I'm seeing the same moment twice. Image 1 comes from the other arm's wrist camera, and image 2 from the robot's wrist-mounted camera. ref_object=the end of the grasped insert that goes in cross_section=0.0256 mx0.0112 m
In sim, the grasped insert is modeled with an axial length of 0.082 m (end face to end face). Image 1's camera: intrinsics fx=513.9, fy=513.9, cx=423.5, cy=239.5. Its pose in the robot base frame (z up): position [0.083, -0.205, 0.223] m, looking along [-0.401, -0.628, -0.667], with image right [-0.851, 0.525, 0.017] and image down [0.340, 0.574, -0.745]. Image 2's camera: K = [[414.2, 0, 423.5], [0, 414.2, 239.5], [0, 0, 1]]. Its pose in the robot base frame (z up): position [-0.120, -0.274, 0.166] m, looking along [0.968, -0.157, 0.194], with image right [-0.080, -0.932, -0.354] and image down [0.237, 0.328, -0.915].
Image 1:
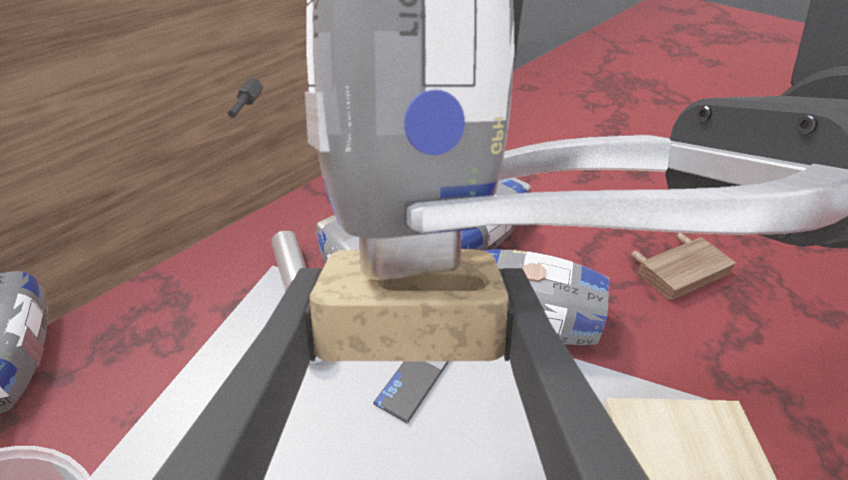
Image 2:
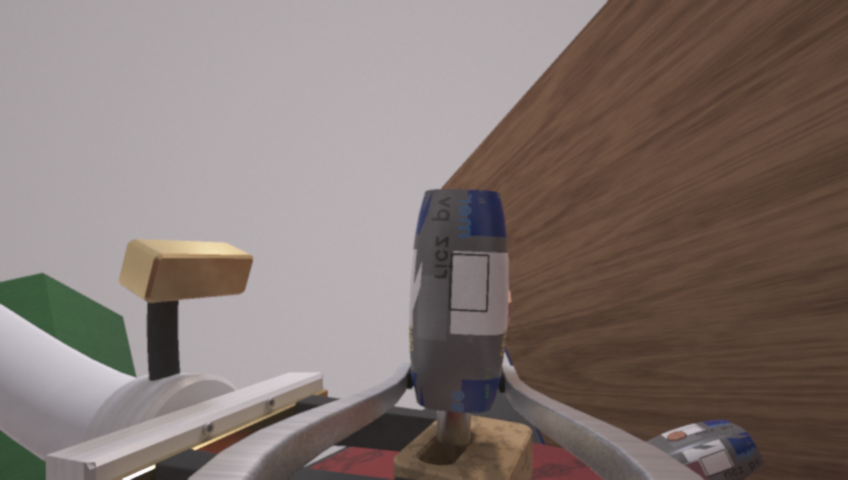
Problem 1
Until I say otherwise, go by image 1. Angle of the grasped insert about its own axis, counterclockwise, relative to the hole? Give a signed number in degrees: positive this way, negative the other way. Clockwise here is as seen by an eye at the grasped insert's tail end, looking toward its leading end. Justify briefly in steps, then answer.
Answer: Across its leading end, its midline runs from (364, 274) to (454, 262)
Matched to the hole, that would run from (363, 268) to (458, 268)
So it's rolled about 20° counterclockwise
Final answer: 20

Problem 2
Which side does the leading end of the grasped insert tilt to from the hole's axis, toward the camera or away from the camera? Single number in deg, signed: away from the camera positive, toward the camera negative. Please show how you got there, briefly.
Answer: If it were straight, the grasped insert would be seen about 68° from end-on
It's seen about 70° from end-on
Its tail end leans 70 - 68 = 2° away from the camera, so its leading end points toward the camera
Final answer: -2

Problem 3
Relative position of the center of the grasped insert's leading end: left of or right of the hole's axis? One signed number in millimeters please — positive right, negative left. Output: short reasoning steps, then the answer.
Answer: Leading end at (410, 268), hole at (433, 279)
Gap along the axis ≈ 3.2 mm
Pushed straight in, it lands at (411, 280)
Its miss has a component of 22.5 px left
Scale that way ≈ 3.9 px/mm
Offset = 22.5 / 3.9 = 5.8 mm
Final answer: -5.8

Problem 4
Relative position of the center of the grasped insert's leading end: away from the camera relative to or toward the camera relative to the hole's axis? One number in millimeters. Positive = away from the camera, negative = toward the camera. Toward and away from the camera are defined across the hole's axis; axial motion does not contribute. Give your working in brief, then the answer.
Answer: Image 1: leading end at (410, 268), hole at (433, 279)
Image 2: leading end at (453, 429), hole at (447, 445)
Let g be the gap along the axis, d the offset away from image 1's camera, and s the offset to the right in image 1
s ≈ -5.8 mm
In image 1 it looks 2.9 mm out along the axis: 0.92 g + 0.4 d + 0.01 s = 2.9
In image 2 it looks 2.1 mm across the axis (right is positive): 0.93 d - 0.37 s = 2.1
Solving: g = 3.2 mm, d = 0.0 mm
Final answer: 0.0

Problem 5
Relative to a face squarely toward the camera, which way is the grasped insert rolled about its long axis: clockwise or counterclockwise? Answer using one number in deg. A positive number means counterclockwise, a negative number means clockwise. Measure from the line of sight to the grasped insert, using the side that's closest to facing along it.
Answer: 19

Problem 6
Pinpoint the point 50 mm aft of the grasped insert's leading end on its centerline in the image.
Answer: (409, 60)

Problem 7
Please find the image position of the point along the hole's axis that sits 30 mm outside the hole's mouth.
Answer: (434, 163)

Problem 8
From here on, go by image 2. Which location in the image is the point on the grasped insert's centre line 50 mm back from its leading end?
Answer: (458, 286)

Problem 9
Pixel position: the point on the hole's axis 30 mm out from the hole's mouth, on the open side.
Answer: (447, 355)

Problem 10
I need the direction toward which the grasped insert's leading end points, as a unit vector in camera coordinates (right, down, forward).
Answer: [-0.04, 1.00, -0.03]

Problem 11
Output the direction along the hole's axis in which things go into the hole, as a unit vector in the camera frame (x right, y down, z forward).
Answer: [0.00, 1.00, -0.05]

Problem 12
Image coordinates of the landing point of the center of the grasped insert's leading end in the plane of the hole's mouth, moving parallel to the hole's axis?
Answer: (453, 438)

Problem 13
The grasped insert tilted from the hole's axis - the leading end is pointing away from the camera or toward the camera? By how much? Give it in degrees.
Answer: away, 1°

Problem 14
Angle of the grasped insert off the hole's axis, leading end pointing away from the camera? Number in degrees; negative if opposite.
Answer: 1
